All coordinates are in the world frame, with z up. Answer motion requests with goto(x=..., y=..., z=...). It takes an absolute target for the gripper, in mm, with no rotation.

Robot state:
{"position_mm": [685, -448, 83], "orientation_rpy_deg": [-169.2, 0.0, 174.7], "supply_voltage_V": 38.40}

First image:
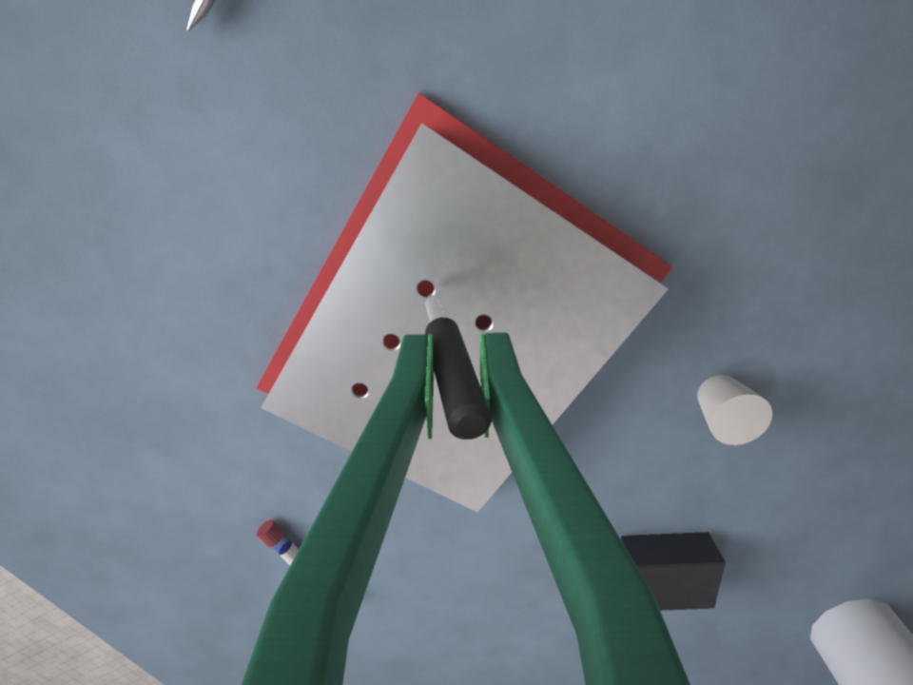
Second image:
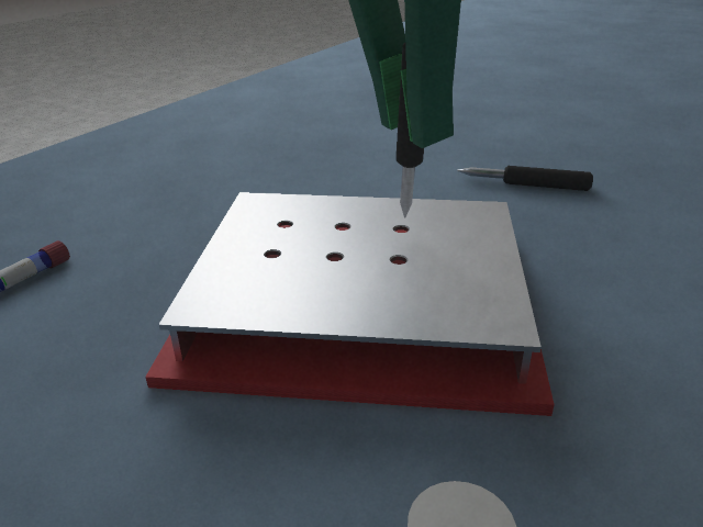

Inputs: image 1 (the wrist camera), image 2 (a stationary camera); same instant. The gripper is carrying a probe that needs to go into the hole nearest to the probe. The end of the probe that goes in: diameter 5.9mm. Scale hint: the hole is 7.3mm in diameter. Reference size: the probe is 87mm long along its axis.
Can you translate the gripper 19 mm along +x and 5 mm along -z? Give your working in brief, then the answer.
Now at [685, -448, 83]
Move by [19, 0, -5]
x: 685 + 19 = 704
y: -448 + 0 = -448
z: 83 - 5 = 78
Answer: goto(x=704, y=-448, z=78)

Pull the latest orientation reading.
[-169.2, 0.0, 174.7]
